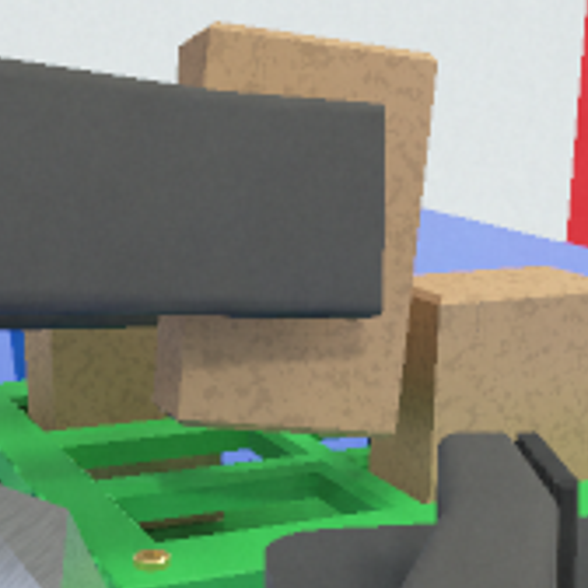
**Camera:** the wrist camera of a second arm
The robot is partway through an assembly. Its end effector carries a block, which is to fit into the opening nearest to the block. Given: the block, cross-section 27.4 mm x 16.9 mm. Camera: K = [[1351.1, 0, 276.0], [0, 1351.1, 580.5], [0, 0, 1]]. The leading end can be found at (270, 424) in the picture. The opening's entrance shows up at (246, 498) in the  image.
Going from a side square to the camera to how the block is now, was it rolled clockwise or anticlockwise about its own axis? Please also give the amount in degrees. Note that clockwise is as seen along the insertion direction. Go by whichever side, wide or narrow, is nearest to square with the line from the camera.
Anticlockwise, 16°

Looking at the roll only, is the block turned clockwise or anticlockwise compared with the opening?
Clockwise

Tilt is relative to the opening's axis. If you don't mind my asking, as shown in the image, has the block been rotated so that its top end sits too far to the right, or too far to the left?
Its top end sits 5° too far to the right.

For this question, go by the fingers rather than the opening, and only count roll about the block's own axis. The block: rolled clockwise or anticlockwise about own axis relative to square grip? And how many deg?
0°

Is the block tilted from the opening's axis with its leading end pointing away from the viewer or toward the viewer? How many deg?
Toward, 9°

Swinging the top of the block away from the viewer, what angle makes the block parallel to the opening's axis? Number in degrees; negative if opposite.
-9

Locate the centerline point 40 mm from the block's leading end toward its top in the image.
(301, 92)

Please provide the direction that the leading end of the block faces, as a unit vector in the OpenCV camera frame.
[-0.09, 0.97, 0.23]

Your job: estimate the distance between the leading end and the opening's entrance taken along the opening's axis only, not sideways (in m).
0.0099 m

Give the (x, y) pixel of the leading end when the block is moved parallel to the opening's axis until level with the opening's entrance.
(270, 498)

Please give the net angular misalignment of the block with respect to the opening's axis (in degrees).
10°
